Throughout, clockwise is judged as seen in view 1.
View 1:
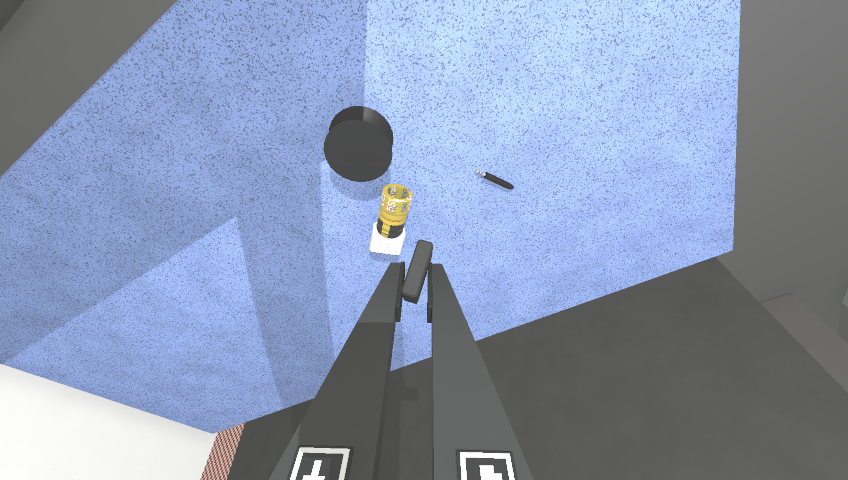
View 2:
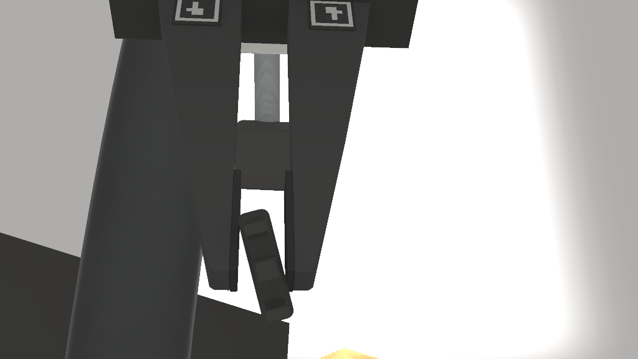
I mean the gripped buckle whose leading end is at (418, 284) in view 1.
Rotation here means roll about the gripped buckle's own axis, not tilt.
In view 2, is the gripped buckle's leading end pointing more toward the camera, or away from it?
Toward
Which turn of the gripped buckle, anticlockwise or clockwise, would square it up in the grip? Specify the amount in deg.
Anticlockwise, 15°
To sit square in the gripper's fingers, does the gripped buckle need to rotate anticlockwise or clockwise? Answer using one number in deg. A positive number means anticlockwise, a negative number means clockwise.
15
